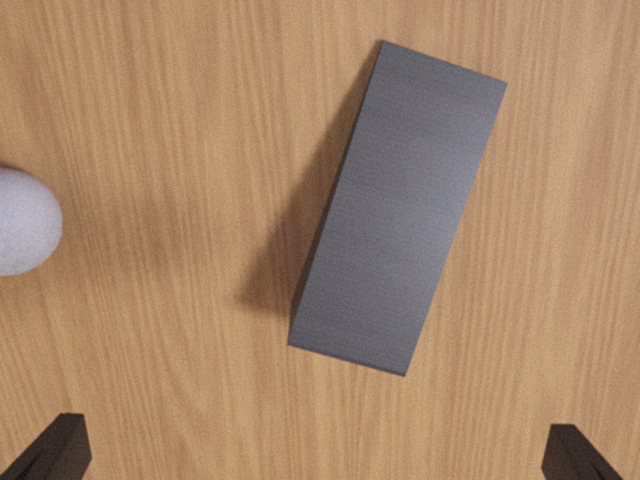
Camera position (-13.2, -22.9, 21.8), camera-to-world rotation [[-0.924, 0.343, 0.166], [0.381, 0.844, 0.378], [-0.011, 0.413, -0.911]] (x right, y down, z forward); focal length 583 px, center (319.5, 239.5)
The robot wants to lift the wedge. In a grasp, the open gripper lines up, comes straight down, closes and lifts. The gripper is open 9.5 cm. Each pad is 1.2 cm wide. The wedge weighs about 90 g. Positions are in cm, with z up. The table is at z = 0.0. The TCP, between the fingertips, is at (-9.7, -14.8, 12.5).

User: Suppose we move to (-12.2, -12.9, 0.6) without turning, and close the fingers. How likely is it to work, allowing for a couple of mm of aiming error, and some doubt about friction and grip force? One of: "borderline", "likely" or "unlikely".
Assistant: likely

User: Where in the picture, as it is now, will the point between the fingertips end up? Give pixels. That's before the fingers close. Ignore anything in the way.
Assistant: (395, 240)

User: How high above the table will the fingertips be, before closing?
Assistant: 0.6 cm

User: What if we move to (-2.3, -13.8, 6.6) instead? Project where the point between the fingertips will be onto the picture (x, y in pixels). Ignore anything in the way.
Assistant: (122, 397)

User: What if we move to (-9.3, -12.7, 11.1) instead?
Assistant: (334, 463)
